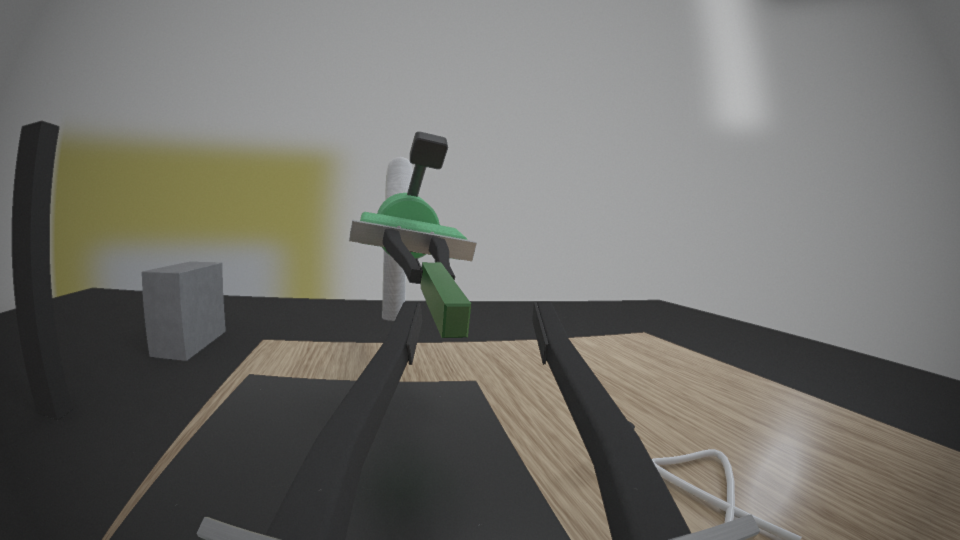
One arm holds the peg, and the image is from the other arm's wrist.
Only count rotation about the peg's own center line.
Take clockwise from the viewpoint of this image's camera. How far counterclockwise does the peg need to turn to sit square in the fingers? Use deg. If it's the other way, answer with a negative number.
-7

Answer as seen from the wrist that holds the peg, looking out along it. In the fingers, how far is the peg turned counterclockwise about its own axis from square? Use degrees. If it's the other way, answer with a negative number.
-7

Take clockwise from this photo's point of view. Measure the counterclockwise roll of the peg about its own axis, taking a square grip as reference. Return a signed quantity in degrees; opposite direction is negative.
7

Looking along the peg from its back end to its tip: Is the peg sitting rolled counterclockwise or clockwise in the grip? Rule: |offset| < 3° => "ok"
Clockwise

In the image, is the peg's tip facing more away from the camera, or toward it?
Toward
